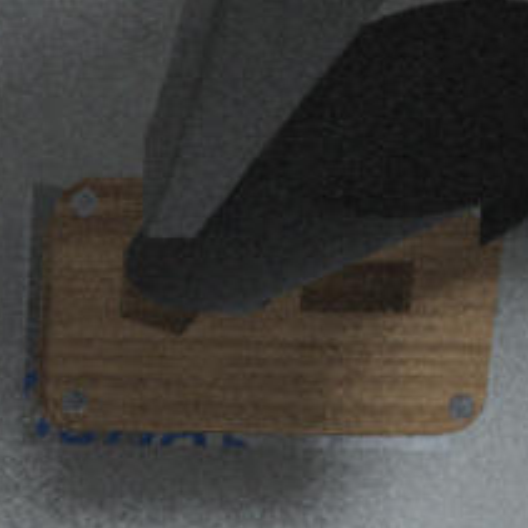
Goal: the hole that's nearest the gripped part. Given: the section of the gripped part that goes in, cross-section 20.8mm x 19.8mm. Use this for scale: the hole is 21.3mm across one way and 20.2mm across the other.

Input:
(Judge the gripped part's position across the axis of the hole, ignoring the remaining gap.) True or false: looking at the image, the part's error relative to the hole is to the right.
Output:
False
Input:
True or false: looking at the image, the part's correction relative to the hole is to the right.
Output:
True
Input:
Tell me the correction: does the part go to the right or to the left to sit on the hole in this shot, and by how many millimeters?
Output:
To the right, 1.4 millimeters
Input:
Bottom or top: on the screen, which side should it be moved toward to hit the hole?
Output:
top
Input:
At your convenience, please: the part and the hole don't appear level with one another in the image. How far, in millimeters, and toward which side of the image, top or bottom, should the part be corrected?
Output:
Toward the top, 2.2 mm
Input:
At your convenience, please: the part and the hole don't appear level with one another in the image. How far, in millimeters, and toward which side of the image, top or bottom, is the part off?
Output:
Toward the bottom, 2.2 mm
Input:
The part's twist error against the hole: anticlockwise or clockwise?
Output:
The twist error is anticlockwise.
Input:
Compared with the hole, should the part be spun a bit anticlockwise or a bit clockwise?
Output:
clockwise
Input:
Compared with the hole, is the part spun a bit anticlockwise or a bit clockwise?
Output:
anticlockwise
